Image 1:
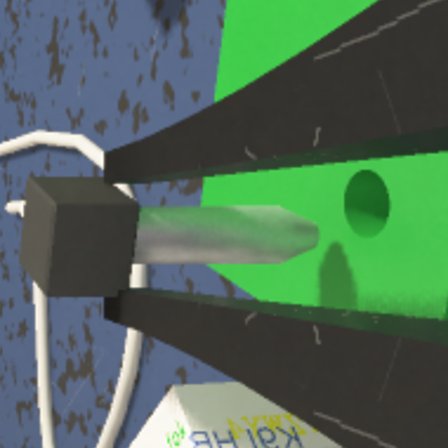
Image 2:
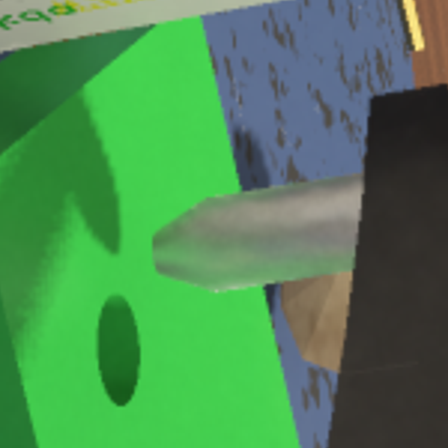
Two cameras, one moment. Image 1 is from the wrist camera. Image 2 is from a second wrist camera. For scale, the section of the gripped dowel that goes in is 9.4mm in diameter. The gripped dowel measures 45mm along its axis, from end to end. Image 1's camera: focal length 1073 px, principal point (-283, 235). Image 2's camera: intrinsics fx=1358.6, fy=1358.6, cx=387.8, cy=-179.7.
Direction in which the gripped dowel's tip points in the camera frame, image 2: [-0.98, 0.18, 0.08]
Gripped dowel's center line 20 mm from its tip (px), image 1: (188, 235)
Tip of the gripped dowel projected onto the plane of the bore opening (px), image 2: (123, 258)
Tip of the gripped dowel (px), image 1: (311, 235)
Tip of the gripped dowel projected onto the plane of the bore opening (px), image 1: (335, 234)
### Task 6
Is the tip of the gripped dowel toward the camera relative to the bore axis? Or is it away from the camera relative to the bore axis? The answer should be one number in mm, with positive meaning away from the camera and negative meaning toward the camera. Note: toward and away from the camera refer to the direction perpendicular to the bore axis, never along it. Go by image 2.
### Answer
+2.8
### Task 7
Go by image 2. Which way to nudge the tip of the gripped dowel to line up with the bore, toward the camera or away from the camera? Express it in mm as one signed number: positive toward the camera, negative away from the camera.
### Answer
+2.8
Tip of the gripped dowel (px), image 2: (158, 253)
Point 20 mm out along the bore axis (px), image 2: (310, 321)
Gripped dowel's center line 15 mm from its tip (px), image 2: (299, 230)
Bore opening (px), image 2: (119, 349)
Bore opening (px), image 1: (366, 203)
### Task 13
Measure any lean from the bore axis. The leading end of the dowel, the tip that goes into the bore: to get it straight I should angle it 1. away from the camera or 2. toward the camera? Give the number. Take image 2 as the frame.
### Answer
1
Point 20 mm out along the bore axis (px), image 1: (241, 209)
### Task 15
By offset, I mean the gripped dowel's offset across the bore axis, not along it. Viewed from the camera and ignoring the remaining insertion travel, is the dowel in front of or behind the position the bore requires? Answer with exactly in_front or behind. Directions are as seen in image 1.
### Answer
behind
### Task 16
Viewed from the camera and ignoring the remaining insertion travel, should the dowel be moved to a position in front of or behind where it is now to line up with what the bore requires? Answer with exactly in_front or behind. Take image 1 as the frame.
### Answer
in_front
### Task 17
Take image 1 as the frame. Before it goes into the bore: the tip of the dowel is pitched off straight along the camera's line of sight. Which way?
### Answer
Toward the lens
